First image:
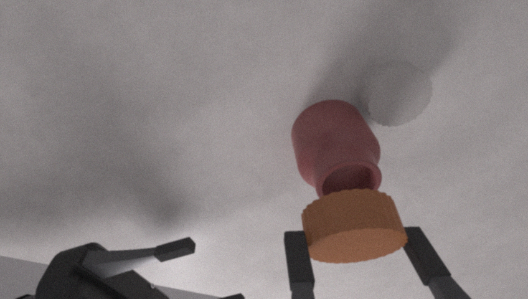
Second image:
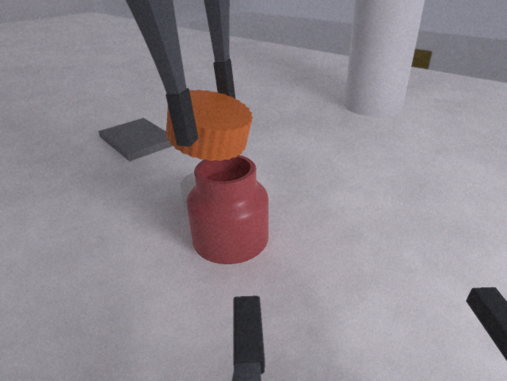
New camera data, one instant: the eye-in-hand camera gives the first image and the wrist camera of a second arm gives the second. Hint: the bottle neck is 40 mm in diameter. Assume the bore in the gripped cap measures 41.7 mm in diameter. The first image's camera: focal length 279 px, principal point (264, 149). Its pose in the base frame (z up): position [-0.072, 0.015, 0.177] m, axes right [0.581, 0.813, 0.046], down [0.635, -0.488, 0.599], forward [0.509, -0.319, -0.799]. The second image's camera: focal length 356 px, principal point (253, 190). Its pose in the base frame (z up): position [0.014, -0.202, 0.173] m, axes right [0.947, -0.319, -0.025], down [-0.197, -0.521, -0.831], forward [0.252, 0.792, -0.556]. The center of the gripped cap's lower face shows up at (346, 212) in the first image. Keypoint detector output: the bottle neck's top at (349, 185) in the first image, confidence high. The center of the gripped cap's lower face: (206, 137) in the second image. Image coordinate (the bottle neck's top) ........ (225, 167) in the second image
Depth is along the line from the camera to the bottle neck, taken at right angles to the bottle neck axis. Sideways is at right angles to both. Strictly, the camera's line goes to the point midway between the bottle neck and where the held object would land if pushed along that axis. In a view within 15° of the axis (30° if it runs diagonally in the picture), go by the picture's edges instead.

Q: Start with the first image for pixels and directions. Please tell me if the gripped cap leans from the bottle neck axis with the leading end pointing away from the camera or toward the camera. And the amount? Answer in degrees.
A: Toward, 13°
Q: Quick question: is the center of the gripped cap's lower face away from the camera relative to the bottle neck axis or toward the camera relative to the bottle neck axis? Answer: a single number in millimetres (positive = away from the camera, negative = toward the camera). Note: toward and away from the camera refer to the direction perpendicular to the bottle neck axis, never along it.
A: -9.4
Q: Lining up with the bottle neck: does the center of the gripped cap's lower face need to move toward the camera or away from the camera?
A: Away
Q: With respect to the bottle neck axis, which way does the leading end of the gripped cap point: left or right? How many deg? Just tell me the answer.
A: Right, 6°
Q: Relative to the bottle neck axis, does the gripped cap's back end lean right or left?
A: Left
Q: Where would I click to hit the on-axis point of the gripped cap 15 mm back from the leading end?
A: (353, 240)
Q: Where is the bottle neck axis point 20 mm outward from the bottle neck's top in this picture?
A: (359, 211)
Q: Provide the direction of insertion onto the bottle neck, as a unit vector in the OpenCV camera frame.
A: [-0.05, -0.60, 0.80]
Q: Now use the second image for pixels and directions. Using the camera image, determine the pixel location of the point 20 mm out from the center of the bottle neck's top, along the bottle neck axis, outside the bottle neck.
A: (222, 139)
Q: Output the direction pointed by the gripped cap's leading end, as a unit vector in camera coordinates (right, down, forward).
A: [-0.21, 0.77, 0.61]
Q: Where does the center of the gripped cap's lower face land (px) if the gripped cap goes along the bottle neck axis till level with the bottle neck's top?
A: (210, 174)
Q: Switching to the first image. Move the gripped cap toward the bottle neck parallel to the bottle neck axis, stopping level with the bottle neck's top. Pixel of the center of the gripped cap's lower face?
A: (334, 178)
